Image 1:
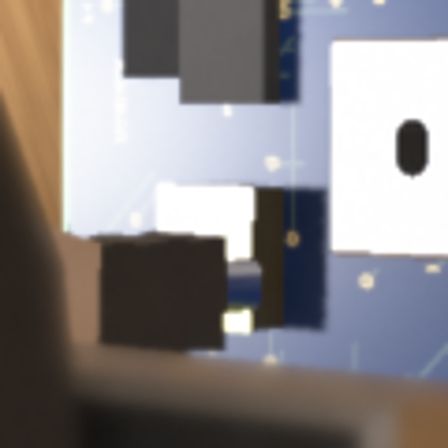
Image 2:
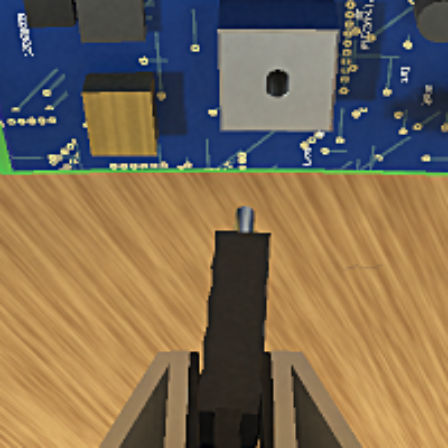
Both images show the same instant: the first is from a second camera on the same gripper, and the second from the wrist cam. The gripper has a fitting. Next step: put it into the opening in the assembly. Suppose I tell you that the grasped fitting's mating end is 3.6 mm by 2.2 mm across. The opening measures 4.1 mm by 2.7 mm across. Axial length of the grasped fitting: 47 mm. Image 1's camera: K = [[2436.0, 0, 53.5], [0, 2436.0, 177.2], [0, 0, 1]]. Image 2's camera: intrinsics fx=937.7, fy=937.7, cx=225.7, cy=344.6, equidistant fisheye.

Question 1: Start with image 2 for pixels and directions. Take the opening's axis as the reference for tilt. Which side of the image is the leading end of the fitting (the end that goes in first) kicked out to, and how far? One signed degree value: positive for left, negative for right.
-3°
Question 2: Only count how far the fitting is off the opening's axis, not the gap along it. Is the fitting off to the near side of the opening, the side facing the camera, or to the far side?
far
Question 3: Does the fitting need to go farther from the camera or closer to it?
Closer to the camera, by 8.7 mm.
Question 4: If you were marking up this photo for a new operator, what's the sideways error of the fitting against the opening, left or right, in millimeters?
Left, 3.8 mm
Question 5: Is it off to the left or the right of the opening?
left
